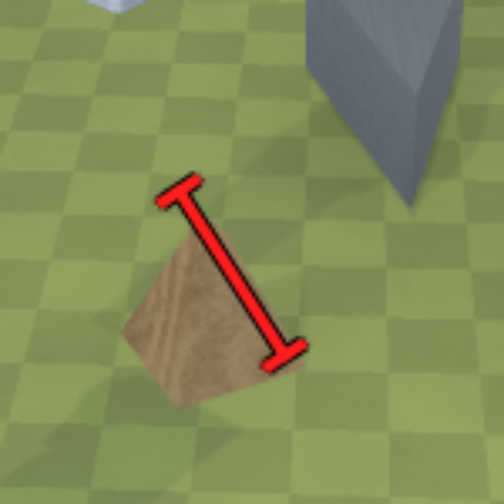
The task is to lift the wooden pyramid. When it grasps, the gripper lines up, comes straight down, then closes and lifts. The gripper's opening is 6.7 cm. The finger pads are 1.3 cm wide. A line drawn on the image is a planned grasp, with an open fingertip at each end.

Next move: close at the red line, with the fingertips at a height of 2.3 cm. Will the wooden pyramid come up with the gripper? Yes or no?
Yes
